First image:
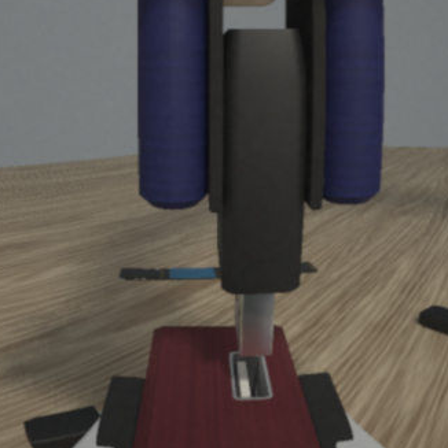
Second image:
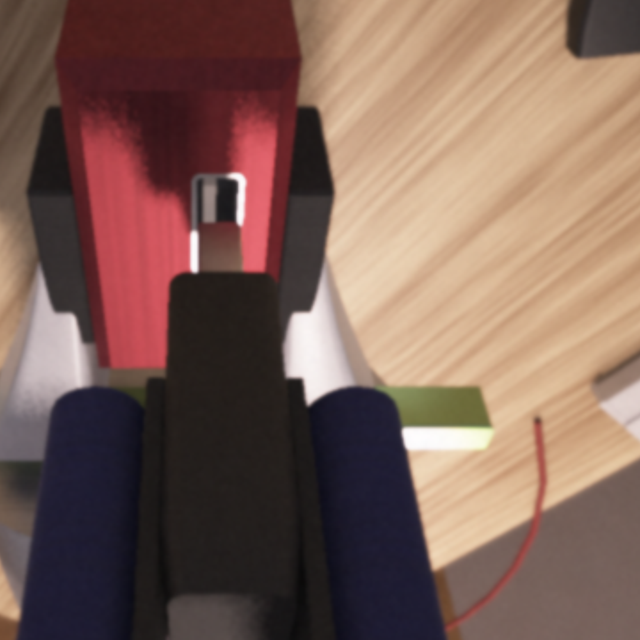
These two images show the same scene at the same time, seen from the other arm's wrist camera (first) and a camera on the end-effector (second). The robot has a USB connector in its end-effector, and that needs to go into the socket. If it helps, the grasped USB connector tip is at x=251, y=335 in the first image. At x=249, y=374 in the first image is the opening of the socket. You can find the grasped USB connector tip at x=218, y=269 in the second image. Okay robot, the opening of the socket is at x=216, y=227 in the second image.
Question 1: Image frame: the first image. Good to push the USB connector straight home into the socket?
Yes. It's lined up and straight, so slide it straight in.
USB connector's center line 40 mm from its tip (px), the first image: x=257, y=69
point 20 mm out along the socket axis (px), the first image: x=254, y=264
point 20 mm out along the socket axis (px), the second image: x=220, y=346
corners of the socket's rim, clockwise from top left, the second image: x=196, y=177, x=240, y=177, x=235, y=271, x=196, y=271
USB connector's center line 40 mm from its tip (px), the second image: x=227, y=589
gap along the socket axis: 7.7 mm
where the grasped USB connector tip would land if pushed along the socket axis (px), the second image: x=217, y=227
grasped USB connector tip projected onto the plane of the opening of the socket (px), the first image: x=249, y=374
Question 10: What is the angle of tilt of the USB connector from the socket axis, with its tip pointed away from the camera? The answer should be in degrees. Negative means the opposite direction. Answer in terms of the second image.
-0.1
